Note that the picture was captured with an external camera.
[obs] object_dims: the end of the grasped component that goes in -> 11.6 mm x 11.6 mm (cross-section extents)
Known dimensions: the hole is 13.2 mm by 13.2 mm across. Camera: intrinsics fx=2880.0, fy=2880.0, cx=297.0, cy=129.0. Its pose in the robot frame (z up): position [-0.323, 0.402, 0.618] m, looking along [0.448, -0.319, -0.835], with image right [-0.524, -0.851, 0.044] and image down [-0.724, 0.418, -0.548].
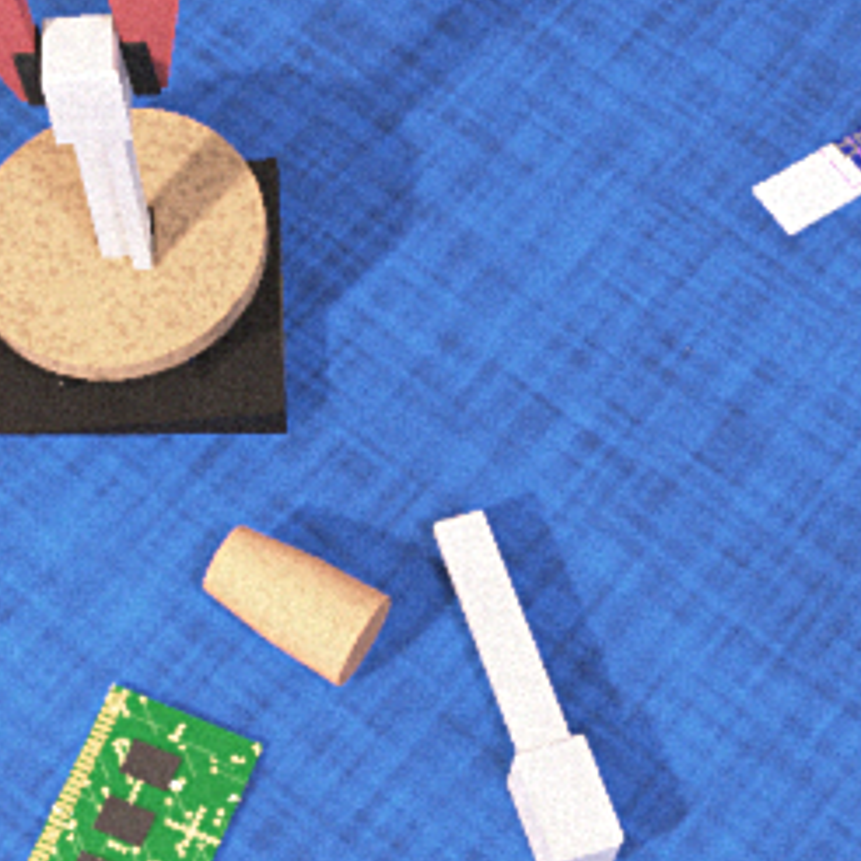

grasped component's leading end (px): (127, 250)
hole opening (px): (126, 230)
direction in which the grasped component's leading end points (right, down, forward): [0.07, 0.55, 0.83]
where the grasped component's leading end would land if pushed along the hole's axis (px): (127, 251)
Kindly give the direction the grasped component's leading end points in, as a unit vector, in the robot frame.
[-0.06, -0.10, -0.99]
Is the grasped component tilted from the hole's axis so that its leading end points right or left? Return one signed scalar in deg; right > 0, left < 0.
-3
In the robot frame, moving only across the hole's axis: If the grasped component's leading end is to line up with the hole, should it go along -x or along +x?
+x
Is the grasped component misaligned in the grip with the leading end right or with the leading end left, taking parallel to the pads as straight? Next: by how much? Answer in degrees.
left, 3°
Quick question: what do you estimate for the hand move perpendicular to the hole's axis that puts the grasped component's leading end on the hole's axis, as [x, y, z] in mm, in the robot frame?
[5.2, -2.6, -0.1]
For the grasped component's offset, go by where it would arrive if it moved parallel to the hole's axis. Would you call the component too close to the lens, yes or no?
Yes
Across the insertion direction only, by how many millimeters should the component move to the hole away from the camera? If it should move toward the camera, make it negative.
+5.7 mm
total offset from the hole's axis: 5.9 mm
